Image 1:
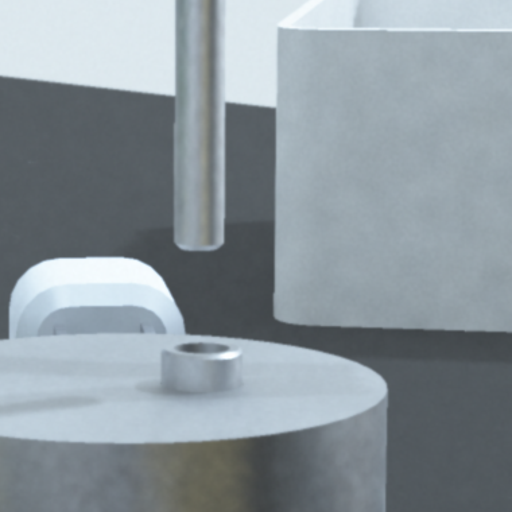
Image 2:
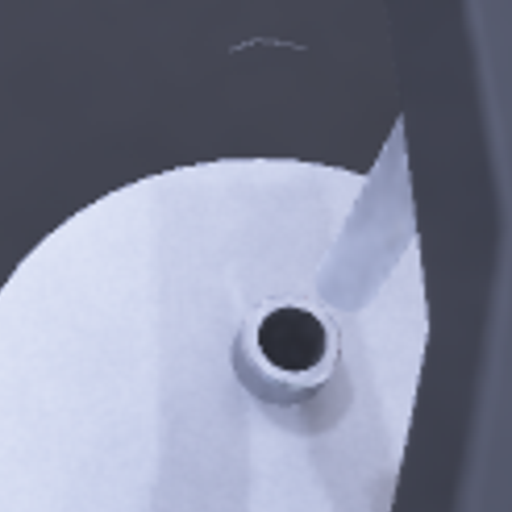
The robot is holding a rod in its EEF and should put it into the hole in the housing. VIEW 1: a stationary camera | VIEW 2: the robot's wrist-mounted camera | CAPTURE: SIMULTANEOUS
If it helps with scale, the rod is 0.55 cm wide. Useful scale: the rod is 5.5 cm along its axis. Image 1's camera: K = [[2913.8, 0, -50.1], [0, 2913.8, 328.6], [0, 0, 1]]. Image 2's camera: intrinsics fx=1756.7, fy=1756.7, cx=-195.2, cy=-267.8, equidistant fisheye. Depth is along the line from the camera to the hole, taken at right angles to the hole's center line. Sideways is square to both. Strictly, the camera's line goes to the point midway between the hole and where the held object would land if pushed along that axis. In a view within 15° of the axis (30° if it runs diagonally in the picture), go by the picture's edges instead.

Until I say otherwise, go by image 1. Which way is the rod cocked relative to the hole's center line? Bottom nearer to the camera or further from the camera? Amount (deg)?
0°
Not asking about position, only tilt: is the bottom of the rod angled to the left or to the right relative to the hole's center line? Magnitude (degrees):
0°
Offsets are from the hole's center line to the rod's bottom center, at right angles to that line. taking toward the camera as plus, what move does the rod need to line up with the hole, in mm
-1.5 mm
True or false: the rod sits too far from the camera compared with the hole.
False
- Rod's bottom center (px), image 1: (199, 247)
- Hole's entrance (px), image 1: (201, 348)
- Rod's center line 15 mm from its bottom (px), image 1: (199, 114)
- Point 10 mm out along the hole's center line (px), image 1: (202, 260)
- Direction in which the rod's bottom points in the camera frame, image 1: [0.01, 0.98, 0.19]
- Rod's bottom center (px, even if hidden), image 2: (344, 284)
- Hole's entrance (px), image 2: (292, 339)
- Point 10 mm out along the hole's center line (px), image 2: (322, 289)
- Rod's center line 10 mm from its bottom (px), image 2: (378, 228)
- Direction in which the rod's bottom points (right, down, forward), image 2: [-0.01, 0.69, 0.72]
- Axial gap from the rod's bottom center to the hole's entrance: 11.8 mm
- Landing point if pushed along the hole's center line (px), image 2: (309, 343)
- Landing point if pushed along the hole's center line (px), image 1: (198, 350)
